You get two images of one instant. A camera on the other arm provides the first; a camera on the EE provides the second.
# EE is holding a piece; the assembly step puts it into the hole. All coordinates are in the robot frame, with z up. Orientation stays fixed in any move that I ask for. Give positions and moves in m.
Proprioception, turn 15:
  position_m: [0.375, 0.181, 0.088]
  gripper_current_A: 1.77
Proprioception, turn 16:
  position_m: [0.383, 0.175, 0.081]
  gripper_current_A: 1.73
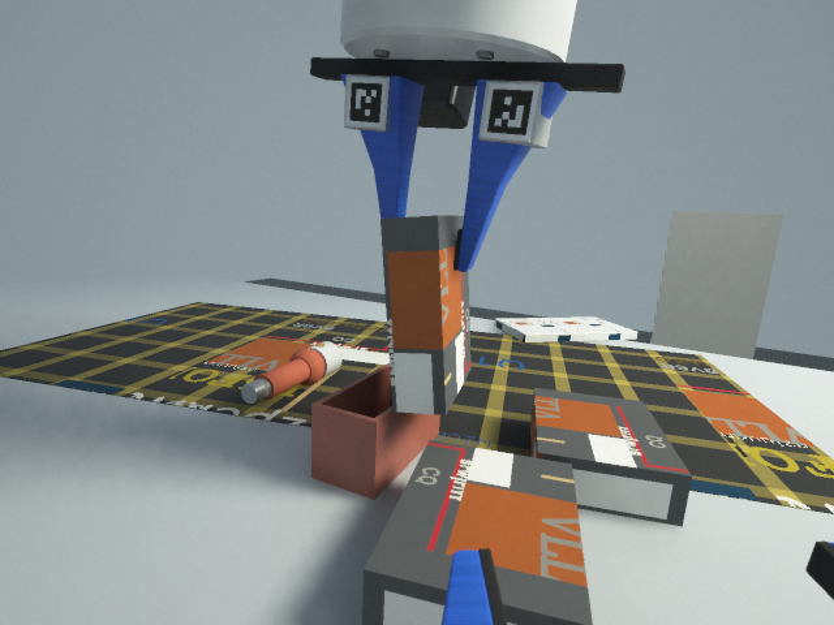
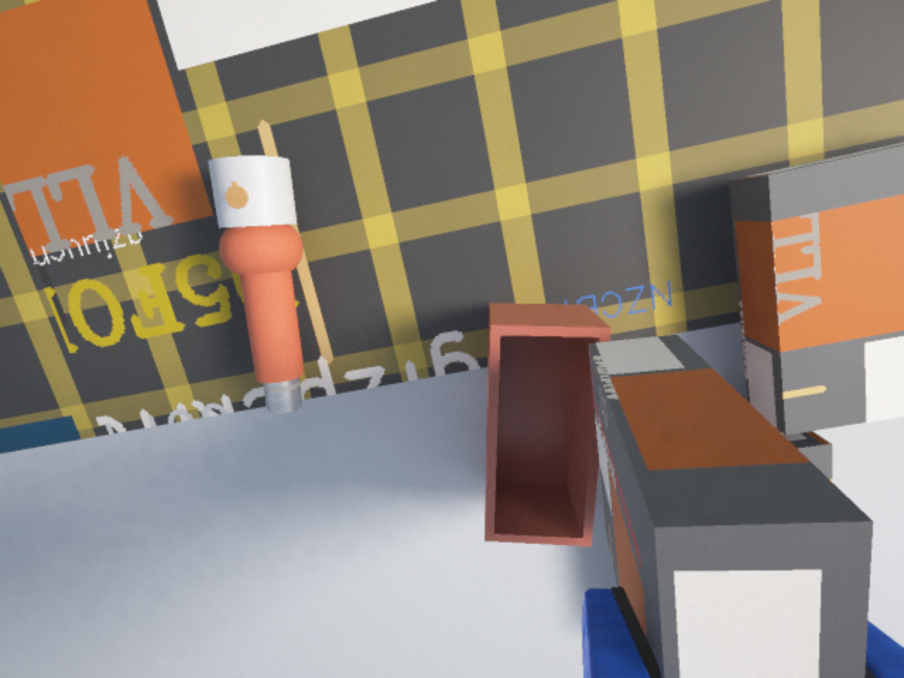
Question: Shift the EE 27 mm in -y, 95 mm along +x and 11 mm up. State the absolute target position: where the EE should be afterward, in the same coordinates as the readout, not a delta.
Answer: [0.478, 0.148, 0.092]
